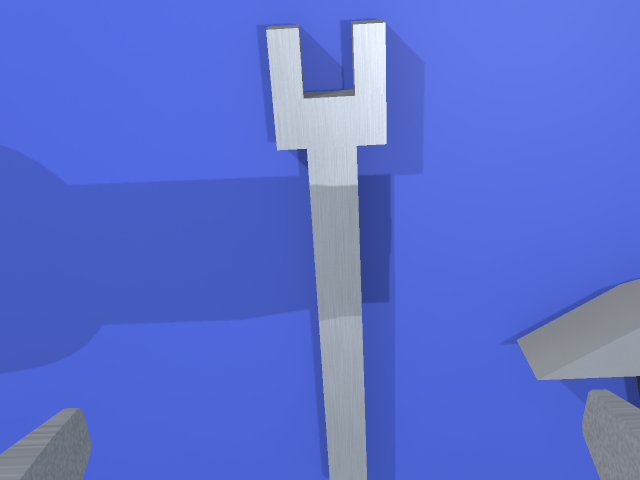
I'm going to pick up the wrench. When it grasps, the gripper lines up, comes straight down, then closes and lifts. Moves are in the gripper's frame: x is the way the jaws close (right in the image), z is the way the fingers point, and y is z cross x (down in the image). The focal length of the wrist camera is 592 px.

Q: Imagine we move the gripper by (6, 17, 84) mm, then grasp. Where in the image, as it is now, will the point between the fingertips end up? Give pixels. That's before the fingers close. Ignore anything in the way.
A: (346, 281)

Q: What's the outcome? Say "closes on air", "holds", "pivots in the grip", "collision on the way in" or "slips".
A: holds
